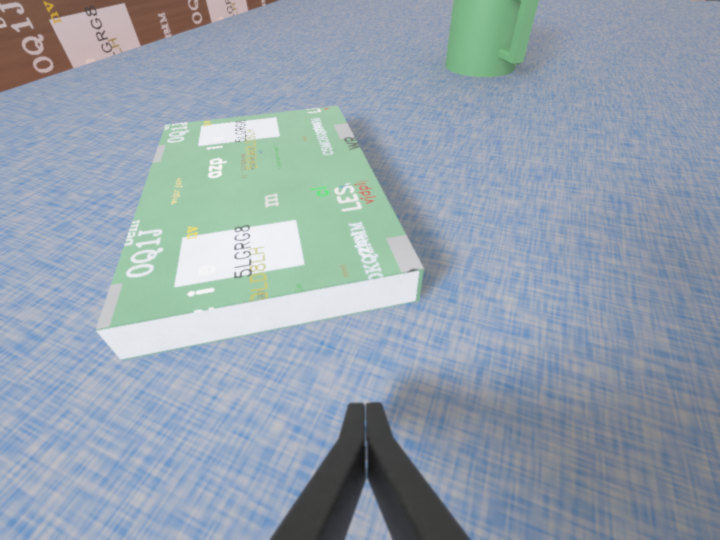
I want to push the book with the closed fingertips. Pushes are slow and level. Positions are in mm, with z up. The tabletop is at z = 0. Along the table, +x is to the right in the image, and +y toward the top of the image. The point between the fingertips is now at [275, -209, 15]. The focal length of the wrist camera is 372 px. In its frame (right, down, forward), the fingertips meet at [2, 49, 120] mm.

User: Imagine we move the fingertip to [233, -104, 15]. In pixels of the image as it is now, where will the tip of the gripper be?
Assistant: [282, 226]

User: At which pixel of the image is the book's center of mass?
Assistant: [263, 193]

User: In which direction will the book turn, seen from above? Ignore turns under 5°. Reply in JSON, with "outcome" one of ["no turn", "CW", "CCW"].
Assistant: {"outcome": "no turn"}
